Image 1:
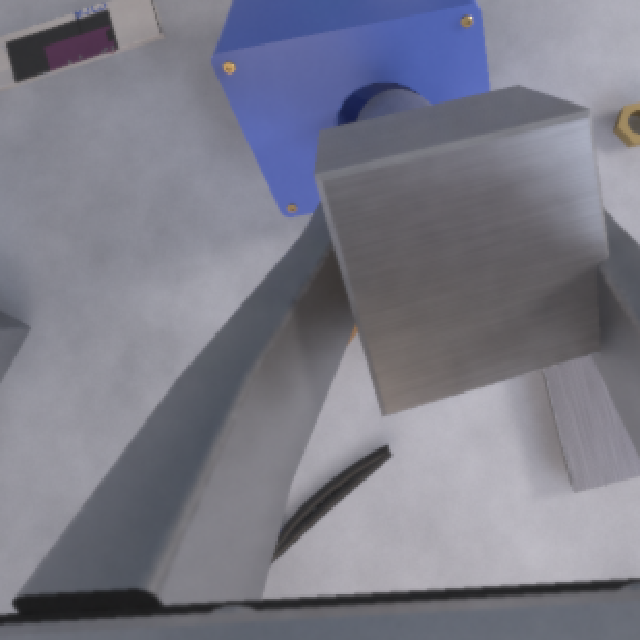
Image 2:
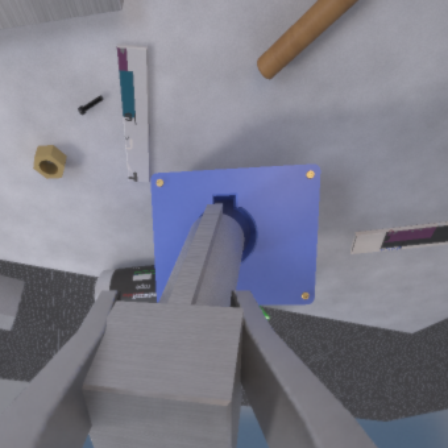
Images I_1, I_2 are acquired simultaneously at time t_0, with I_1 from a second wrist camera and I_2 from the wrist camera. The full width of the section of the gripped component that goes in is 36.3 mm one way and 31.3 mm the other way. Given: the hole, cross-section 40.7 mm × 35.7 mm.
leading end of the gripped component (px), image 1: [398, 131]
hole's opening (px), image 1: [384, 125]
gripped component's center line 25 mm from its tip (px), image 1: [406, 144]
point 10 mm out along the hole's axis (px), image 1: [385, 140]
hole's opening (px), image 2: [225, 236]
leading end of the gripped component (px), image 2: [216, 239]
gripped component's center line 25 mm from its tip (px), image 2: [209, 261]
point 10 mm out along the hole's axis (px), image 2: [225, 237]
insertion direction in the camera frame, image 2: [0.12, -0.23, 0.97]
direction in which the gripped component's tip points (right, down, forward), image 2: [0.22, -0.60, 0.77]
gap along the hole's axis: 7.6 mm
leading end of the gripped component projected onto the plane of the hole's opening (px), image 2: [216, 238]
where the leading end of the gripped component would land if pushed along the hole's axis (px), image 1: [397, 120]
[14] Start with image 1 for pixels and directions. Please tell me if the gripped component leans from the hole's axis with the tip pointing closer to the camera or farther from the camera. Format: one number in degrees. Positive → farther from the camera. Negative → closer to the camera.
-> +24.3
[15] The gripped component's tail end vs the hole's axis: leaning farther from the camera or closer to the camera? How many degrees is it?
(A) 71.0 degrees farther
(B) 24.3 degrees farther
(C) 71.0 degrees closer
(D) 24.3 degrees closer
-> D
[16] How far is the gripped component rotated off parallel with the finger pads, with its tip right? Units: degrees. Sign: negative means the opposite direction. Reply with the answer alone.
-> -12.6
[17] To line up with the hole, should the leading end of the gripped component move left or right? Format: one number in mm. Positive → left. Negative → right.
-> +4.9
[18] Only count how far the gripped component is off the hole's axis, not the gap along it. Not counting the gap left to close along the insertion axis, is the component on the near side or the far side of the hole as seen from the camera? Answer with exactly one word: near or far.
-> near
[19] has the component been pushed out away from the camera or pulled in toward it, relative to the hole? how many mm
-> pulled in toward the camera, 1.7 mm
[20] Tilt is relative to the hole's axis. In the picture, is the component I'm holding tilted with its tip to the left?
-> Yes
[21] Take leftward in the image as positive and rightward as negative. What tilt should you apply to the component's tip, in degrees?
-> -4.4°
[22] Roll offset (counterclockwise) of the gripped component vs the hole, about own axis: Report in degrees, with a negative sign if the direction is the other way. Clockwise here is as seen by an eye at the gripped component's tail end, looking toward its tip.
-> -0.9
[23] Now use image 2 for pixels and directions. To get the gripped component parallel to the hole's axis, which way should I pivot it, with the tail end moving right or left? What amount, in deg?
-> 6.4 degrees right
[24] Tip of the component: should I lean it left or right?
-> Left.
